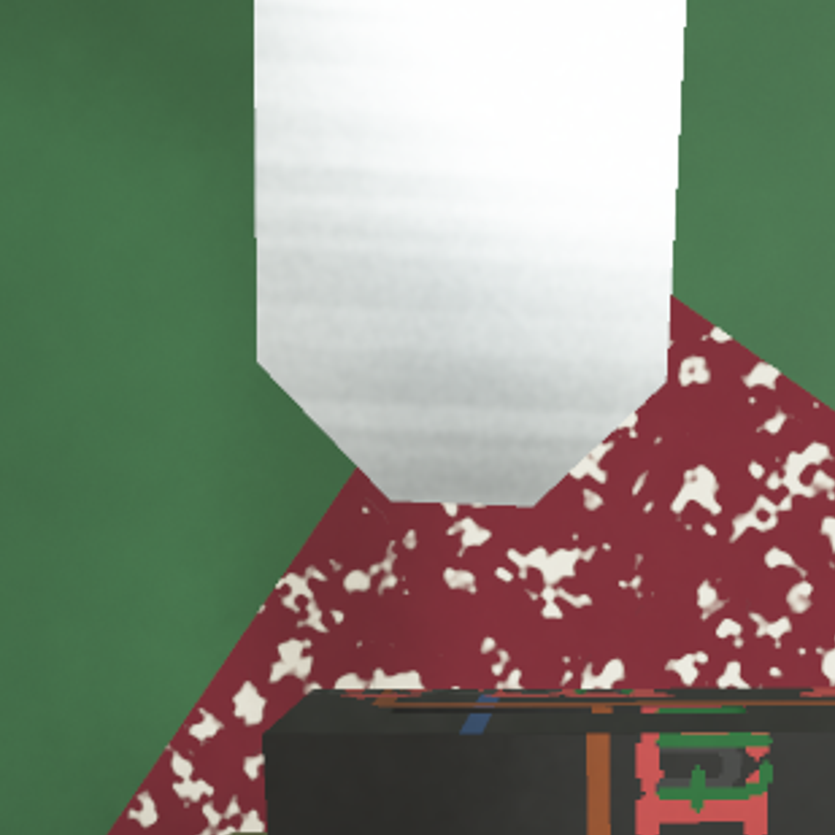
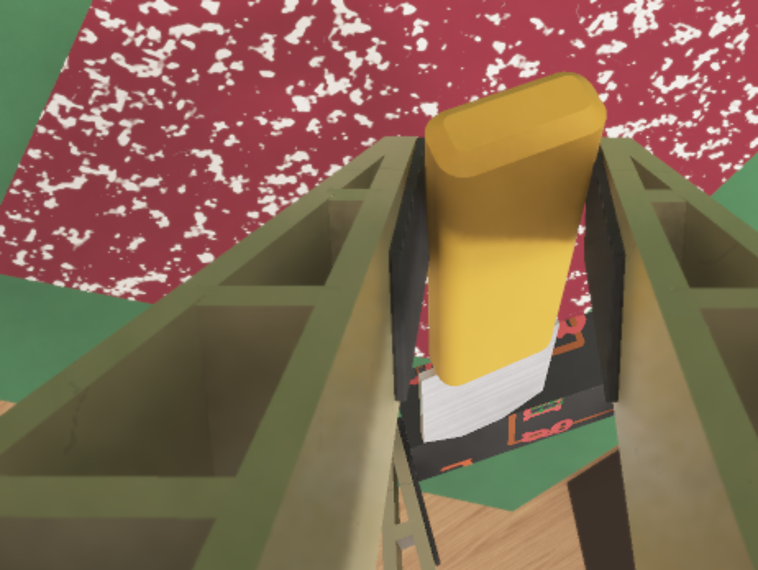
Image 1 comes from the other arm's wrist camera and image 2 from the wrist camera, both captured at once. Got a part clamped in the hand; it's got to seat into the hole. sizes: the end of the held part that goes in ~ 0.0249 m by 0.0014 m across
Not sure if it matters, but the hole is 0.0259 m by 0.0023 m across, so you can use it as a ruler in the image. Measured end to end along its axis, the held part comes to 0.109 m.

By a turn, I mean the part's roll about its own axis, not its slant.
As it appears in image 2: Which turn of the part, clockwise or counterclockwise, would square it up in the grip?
Clockwise

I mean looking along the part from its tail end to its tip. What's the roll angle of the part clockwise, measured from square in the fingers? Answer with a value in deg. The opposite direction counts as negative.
-25

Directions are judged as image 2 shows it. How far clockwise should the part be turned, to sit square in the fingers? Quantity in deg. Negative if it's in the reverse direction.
25

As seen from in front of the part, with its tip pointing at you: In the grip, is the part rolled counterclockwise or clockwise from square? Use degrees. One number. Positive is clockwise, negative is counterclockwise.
25
